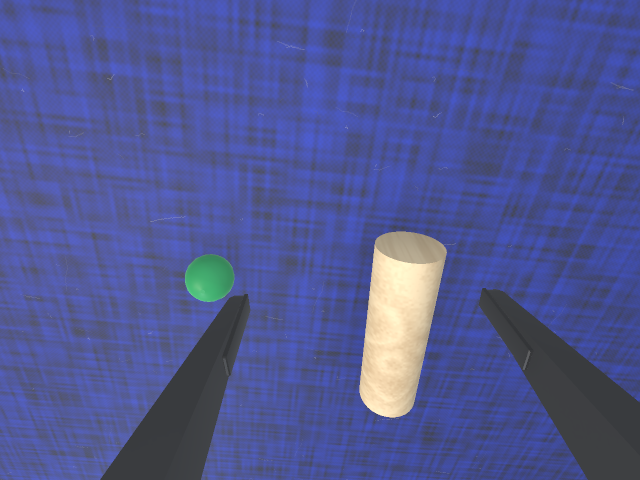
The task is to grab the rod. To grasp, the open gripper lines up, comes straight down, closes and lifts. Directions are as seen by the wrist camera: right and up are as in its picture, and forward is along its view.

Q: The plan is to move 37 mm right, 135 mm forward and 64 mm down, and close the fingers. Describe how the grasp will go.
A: It's held firmly, and lifts cleanly.
